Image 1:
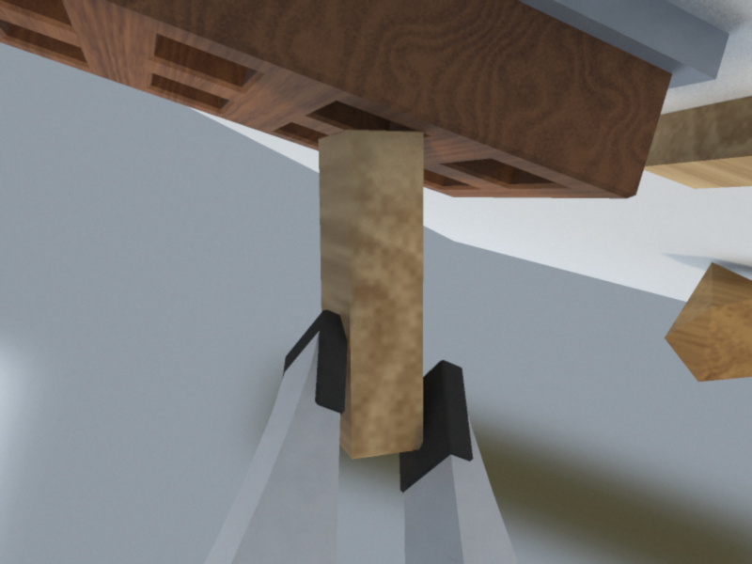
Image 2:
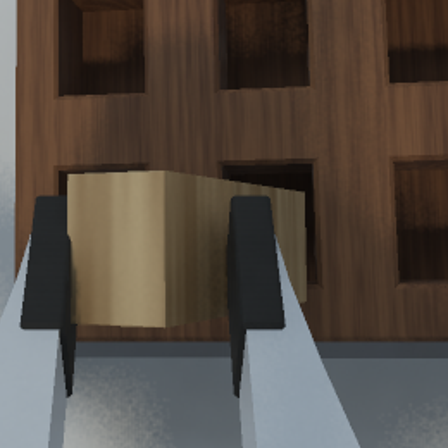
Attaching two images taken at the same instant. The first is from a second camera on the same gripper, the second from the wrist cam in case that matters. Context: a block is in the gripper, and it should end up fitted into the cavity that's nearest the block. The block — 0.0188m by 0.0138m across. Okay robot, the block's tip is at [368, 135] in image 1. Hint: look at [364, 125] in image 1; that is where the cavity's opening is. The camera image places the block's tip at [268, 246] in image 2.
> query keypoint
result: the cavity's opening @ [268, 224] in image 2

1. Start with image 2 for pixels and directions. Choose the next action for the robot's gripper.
Tilt the block's rear end 17° right, pivoting on its tip. Move the block 4.0 mm toward the top of the picture. Then push it straight in.
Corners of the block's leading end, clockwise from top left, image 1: [318, 138], [347, 129], [423, 131], [385, 140]
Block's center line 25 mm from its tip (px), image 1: [369, 270]
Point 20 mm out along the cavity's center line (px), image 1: [335, 227]
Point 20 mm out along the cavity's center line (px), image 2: [264, 220]
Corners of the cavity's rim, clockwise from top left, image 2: [221, 165], [313, 162], [317, 284], [224, 285]
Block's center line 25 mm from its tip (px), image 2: [214, 247]
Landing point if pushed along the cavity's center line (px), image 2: [269, 246]
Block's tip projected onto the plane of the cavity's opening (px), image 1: [371, 123]
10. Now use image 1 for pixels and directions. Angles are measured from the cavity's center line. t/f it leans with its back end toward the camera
false
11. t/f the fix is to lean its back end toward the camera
true
